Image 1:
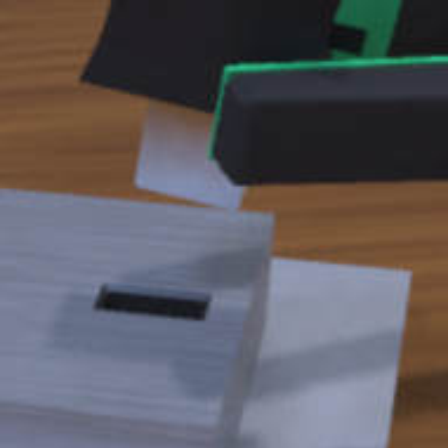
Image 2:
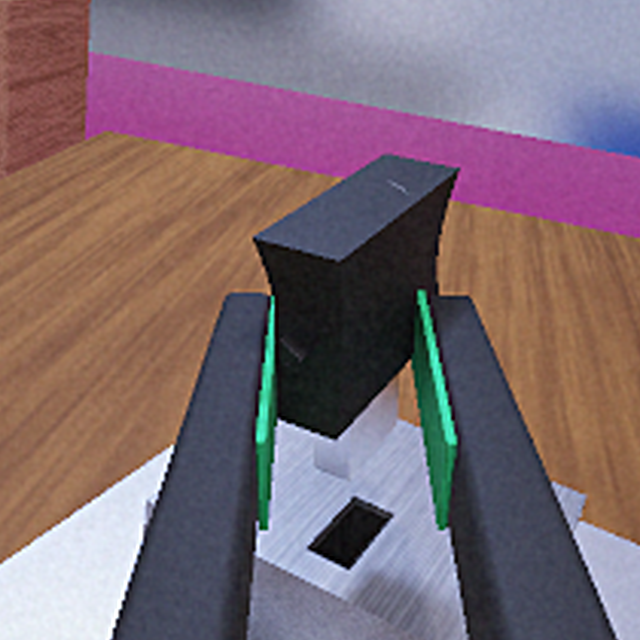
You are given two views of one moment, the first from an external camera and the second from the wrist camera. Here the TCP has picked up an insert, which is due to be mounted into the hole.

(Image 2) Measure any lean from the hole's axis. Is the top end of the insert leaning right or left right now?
Left
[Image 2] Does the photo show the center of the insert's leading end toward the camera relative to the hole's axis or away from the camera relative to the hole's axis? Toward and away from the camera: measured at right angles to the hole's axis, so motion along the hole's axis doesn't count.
toward
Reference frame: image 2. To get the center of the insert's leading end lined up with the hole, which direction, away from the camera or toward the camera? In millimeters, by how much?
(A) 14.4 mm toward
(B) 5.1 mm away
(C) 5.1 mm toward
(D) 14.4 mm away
B
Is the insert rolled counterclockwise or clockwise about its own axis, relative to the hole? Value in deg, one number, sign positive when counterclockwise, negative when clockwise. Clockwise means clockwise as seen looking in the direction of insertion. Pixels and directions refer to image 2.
-1
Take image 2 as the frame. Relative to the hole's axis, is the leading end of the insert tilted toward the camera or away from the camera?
away
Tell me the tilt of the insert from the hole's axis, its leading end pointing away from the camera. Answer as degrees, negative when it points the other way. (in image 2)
7
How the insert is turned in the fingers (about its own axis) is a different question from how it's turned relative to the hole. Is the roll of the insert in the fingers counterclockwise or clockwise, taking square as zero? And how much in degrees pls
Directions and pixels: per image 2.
clockwise, 30°
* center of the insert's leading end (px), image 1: [190, 188]
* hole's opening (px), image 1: [153, 301]
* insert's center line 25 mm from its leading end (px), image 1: [220, 30]
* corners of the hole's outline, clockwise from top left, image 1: [107, 286], [206, 296], [199, 317], [98, 307]
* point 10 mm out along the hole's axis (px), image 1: [154, 245]
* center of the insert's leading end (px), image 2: [356, 447]
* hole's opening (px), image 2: [351, 530]
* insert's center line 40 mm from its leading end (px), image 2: [365, 217]
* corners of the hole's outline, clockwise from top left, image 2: [356, 500], [388, 514], [347, 565], [312, 548]
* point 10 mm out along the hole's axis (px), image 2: [361, 484]
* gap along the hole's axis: 20.2 mm
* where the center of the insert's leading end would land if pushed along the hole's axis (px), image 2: [336, 547]
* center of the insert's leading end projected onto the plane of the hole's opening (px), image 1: [185, 305]
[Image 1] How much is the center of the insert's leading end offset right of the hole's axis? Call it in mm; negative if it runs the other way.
5.4
